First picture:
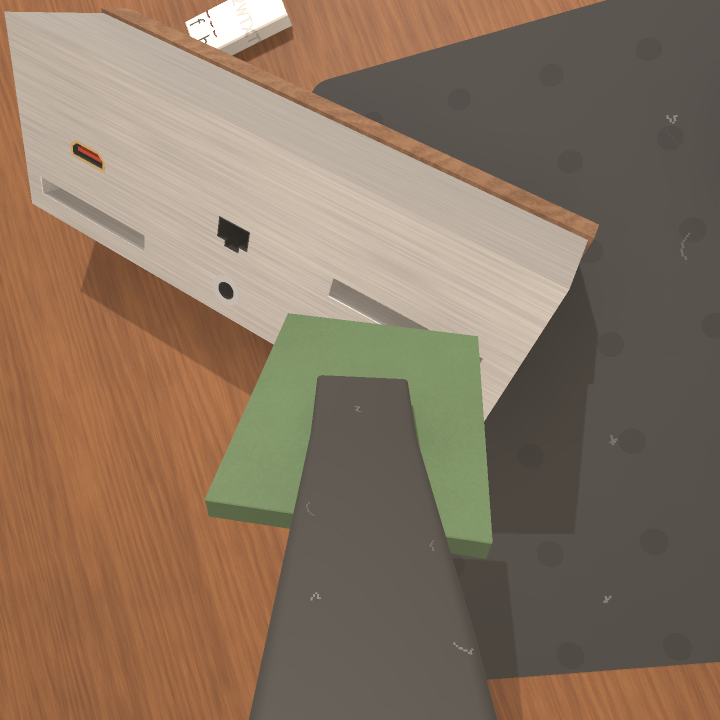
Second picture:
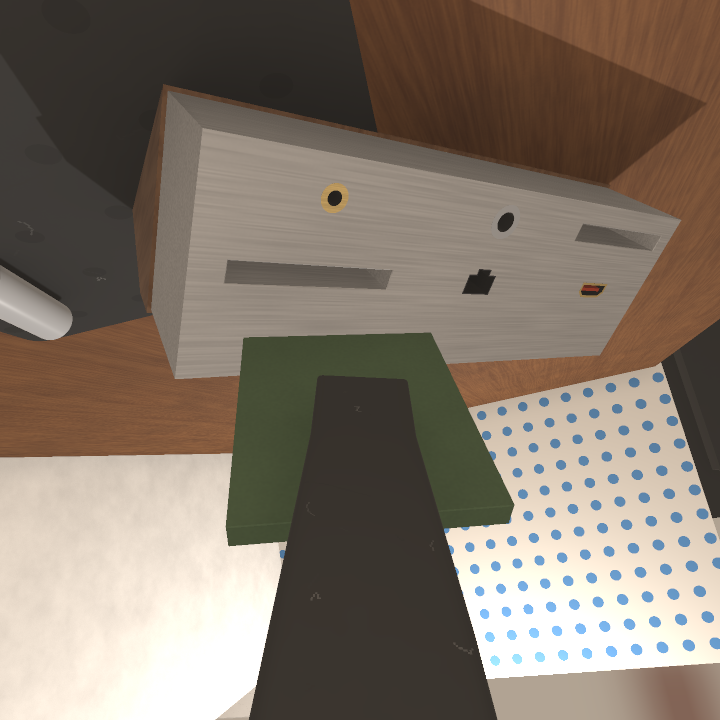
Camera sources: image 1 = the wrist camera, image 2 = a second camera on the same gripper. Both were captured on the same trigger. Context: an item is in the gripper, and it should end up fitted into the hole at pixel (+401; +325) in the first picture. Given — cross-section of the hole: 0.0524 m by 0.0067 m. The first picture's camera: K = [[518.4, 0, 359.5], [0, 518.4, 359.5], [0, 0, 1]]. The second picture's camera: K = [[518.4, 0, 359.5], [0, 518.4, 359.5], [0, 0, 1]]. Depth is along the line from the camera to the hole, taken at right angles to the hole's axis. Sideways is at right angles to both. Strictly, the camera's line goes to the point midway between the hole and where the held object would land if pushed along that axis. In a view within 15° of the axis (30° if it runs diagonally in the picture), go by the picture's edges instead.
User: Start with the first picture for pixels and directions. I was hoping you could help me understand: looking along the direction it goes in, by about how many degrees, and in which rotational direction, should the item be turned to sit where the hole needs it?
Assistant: 13° clockwise
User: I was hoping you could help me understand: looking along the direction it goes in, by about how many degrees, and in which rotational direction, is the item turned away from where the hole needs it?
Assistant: 13° counterclockwise
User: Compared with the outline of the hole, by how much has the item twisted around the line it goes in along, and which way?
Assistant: Anticlockwise, 13°.
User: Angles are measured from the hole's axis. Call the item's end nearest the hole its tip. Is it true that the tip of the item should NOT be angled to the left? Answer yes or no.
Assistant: yes
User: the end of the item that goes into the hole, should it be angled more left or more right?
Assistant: right
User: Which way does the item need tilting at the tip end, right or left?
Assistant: Right
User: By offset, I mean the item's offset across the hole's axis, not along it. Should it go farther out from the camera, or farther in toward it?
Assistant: Farther out from the camera, 8.8 mm.
